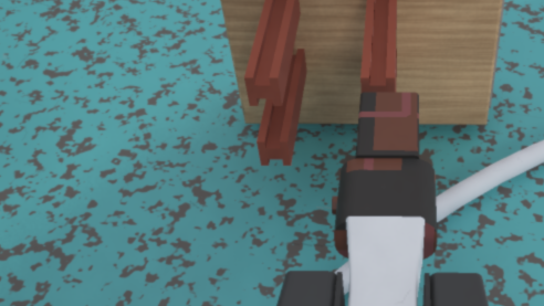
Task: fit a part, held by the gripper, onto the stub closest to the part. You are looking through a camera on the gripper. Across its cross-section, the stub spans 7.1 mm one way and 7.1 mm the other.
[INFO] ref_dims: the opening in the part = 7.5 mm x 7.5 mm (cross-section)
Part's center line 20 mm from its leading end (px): (387, 184)
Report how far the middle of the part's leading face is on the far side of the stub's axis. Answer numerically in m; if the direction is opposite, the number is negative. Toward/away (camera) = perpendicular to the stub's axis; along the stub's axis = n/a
-0.0026
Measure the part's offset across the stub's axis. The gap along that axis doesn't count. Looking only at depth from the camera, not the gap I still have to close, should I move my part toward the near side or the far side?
Toward the far side.
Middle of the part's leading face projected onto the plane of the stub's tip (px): (390, 82)
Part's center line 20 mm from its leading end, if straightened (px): (387, 184)
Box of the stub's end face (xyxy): [360, 78, 394, 106]
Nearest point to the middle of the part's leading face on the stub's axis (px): (376, 125)
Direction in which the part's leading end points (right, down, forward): [0.04, -0.76, 0.65]
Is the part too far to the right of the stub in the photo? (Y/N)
Y
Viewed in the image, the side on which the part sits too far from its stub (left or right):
Right
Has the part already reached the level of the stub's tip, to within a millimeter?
No
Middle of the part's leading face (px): (389, 115)
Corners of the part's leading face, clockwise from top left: (360, 91), (418, 91), (417, 137), (362, 137)
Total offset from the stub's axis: 0.0037 m
